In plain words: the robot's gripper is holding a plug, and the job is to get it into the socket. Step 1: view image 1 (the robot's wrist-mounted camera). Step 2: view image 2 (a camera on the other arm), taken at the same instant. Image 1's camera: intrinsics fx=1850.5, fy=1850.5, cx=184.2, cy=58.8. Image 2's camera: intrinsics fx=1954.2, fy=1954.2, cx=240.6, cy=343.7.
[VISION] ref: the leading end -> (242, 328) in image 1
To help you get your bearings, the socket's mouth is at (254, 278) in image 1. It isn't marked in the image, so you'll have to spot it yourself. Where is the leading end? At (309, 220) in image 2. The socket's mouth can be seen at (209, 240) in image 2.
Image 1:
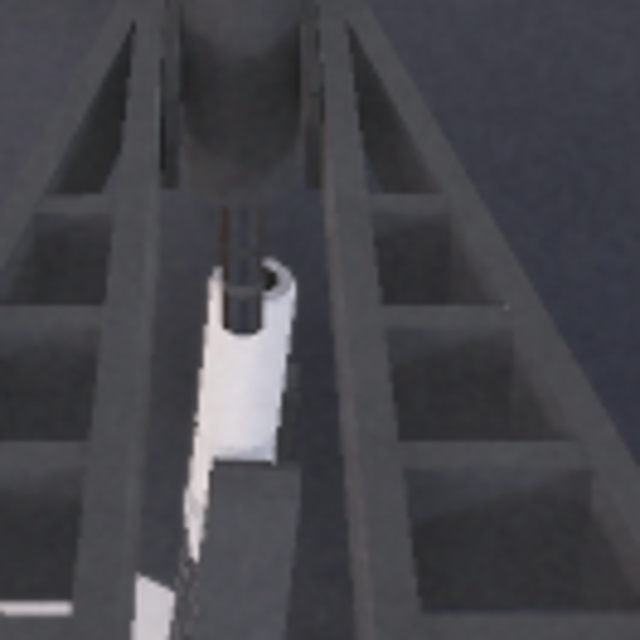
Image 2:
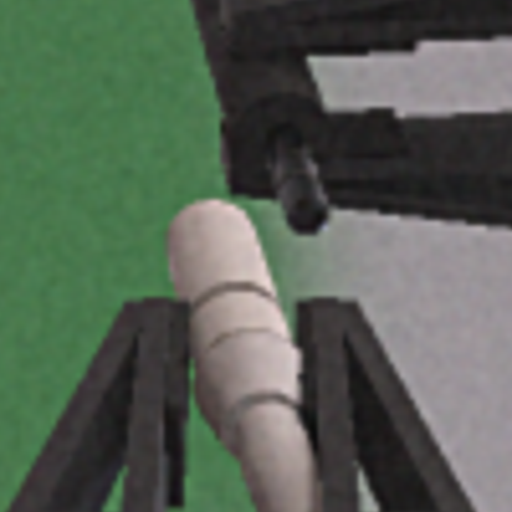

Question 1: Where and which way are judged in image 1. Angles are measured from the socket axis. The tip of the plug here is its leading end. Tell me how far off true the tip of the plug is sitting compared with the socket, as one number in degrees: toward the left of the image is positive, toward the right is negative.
-6°
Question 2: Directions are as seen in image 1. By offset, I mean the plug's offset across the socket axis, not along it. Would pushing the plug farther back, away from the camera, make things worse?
No
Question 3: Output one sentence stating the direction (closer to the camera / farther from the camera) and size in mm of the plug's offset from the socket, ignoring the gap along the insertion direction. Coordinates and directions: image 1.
The plug is 7.9 mm closer to the camera.
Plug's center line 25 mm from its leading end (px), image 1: (241, 46)
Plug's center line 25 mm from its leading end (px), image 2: (263, 83)
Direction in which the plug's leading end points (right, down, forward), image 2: [0.13, 0.54, -0.83]
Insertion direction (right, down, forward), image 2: [0.13, 0.45, -0.89]
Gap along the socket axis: 0.5 mm
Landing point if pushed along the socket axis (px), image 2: (310, 222)
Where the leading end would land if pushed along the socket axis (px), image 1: (242, 333)
